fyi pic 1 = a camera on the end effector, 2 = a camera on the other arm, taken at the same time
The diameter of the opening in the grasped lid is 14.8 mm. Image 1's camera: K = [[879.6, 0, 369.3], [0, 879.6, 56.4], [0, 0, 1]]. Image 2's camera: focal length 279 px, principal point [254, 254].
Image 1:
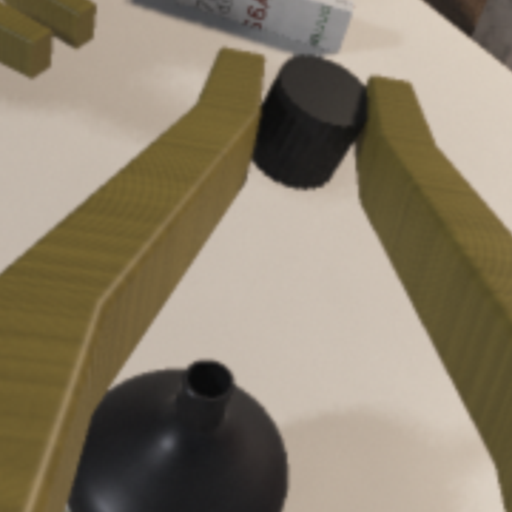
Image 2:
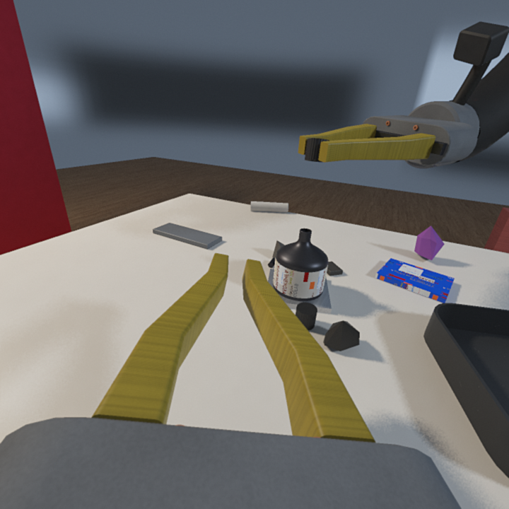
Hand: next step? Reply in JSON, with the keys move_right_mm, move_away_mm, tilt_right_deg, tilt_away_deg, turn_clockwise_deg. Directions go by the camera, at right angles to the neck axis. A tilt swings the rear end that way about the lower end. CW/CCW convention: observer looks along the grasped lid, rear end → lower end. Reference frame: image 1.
{"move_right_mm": -1.0, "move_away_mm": -0.2, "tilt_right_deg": -9, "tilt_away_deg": 7, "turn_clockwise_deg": 0}
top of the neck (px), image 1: [209, 379]
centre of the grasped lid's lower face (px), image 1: [290, 153]
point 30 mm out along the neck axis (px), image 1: [239, 289]
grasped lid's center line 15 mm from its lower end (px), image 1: [319, 102]
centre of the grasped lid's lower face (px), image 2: [315, 161]
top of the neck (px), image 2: [305, 230]
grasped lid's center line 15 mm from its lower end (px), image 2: [317, 144]
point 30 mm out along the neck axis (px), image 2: [309, 202]
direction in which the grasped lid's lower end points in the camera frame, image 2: [-0.11, 0.96, 0.27]
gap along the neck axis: 69.4 mm
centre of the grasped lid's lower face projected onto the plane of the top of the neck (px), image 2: [305, 229]
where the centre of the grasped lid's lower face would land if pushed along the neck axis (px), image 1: [213, 380]
